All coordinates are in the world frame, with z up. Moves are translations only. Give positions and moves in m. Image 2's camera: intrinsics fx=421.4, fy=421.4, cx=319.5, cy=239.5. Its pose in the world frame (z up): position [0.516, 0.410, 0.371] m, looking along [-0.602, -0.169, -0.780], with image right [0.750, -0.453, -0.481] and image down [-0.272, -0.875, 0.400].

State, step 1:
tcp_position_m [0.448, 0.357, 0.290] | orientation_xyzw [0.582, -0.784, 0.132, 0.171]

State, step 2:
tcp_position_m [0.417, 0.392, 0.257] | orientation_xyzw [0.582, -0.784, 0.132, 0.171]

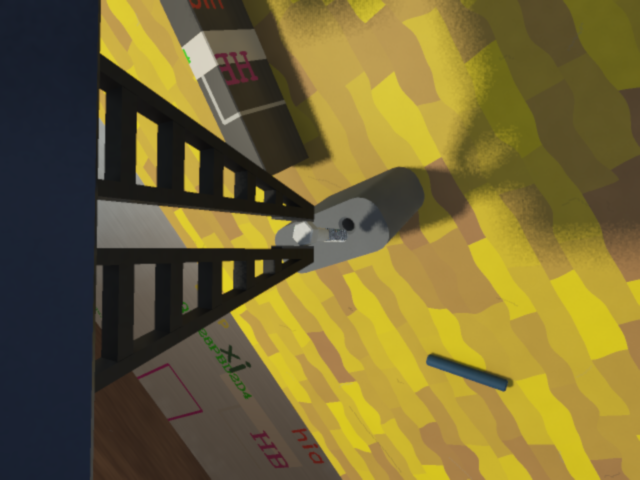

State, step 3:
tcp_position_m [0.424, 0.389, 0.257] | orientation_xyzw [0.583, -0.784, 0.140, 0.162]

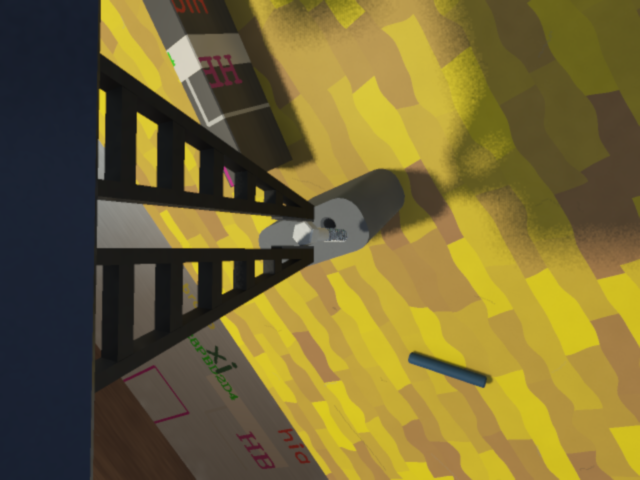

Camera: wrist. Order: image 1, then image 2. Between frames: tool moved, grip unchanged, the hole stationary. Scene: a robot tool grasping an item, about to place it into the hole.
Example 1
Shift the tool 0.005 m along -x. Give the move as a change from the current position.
[-0.005, 0.000, 0.000]

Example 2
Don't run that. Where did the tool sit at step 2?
[0.417, 0.392, 0.257]
